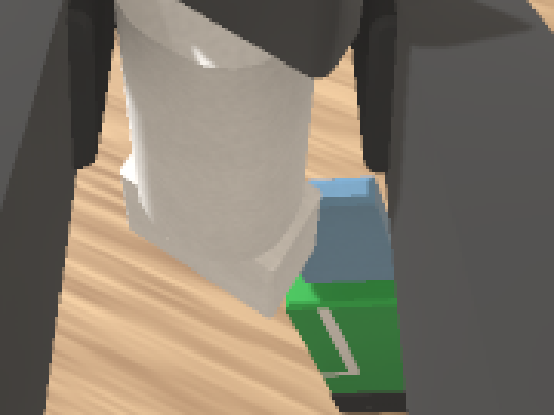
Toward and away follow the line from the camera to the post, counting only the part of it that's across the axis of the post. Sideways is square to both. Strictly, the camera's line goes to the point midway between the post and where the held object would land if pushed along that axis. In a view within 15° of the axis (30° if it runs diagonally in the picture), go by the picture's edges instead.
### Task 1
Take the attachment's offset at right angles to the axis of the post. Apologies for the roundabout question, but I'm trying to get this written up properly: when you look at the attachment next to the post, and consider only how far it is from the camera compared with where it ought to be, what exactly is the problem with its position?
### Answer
It's too close to the camera
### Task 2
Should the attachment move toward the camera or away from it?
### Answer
away
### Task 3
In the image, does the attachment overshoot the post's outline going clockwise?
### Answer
Yes.
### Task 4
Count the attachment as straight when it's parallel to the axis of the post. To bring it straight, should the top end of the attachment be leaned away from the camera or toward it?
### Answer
Lean it 5 degrees away from the camera.
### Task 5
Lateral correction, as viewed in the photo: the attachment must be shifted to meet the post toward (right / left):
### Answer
Right
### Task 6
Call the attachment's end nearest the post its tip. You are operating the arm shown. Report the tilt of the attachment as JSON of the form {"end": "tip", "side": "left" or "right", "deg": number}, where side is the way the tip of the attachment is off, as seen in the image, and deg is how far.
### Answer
{"end": "tip", "side": "left", "deg": 10}
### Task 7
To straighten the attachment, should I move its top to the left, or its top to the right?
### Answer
Top to the left
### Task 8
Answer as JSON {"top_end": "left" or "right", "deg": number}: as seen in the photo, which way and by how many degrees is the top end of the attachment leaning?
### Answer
{"top_end": "right", "deg": 10}
